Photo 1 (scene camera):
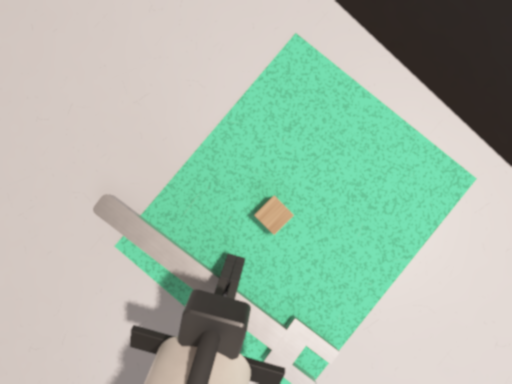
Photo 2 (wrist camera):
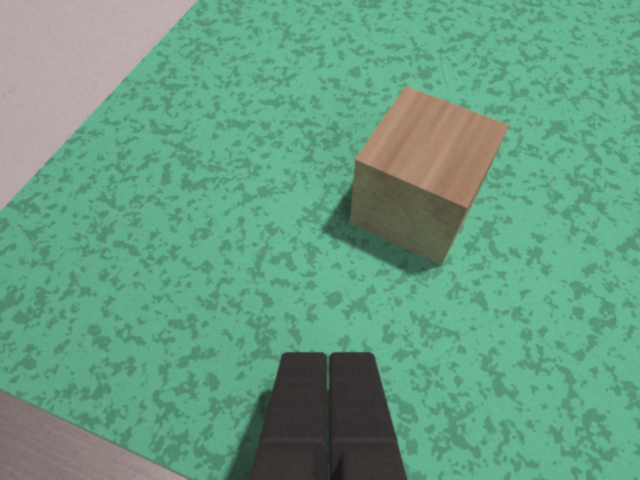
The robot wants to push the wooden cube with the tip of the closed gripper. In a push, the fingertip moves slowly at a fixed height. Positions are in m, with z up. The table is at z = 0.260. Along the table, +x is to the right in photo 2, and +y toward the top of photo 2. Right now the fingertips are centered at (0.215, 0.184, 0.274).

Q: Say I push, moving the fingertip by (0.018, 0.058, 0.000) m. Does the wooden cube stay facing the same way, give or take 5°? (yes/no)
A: no
